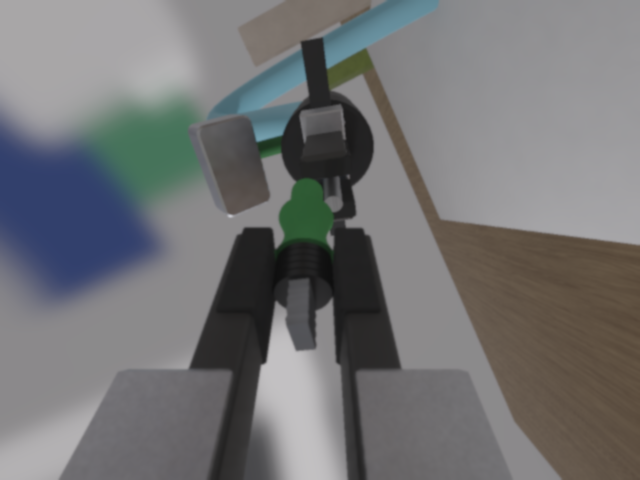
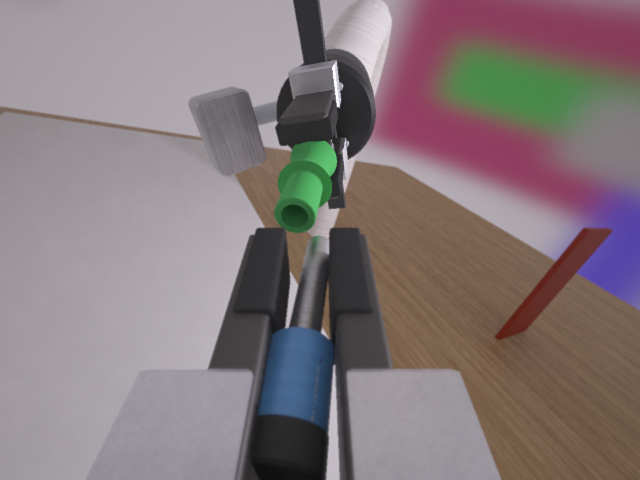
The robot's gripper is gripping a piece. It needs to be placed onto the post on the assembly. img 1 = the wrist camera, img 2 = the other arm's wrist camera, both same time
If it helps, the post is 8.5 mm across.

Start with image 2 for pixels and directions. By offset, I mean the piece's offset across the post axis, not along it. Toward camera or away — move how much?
9 mm away from the camera.
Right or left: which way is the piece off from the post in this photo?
It's off to the left.
